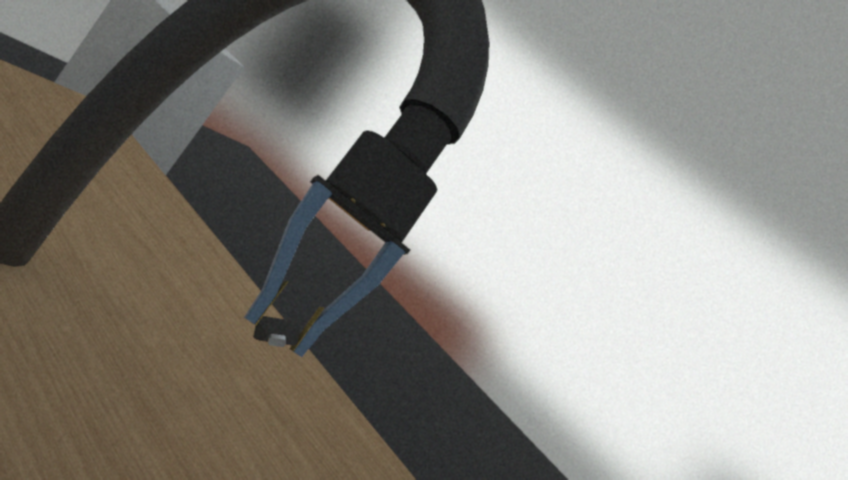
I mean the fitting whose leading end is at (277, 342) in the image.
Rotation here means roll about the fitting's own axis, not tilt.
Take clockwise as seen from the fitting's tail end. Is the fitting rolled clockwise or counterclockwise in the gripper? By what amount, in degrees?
Clockwise, 27.1 degrees
